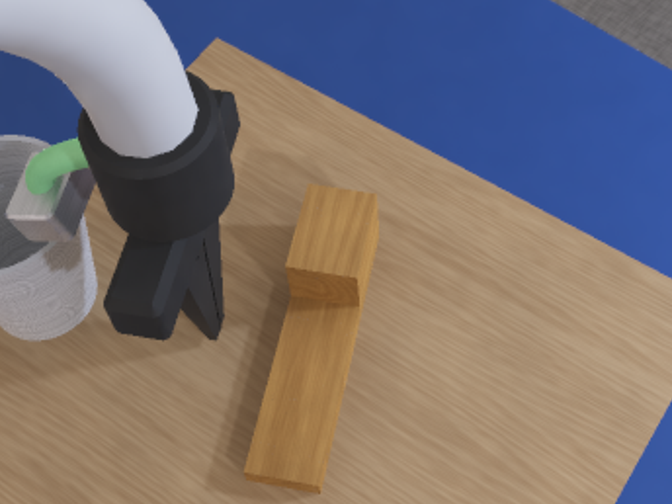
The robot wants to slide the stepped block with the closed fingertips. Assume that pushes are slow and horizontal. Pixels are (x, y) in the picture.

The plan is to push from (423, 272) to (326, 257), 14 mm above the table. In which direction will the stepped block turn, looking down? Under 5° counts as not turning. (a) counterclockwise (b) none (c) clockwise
a
